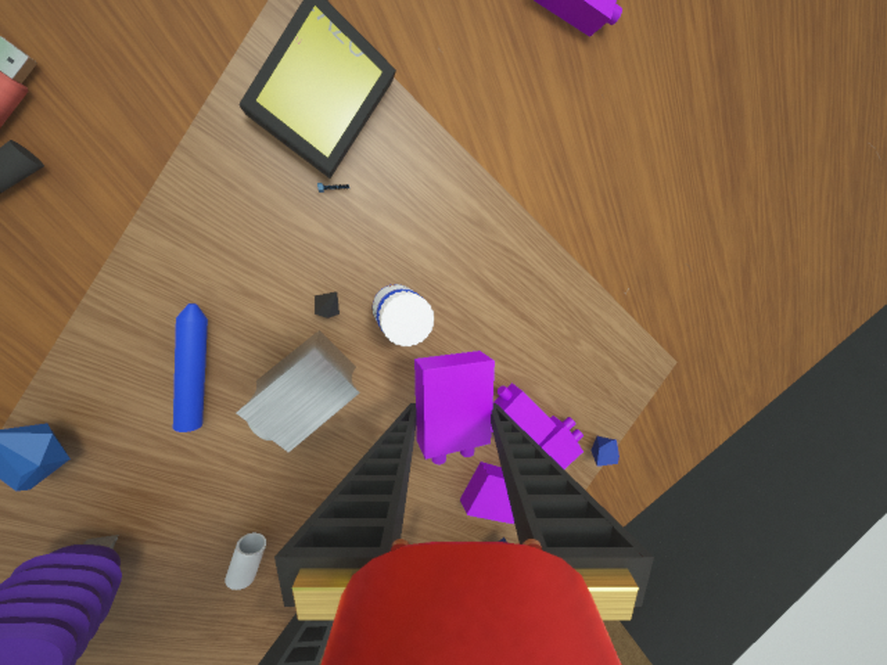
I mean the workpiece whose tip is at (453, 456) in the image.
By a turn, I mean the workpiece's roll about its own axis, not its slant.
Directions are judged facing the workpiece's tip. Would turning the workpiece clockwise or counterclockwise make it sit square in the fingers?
Counterclockwise
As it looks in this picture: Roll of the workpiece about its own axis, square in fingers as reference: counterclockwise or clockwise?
Counterclockwise
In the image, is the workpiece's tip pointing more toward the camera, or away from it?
Away
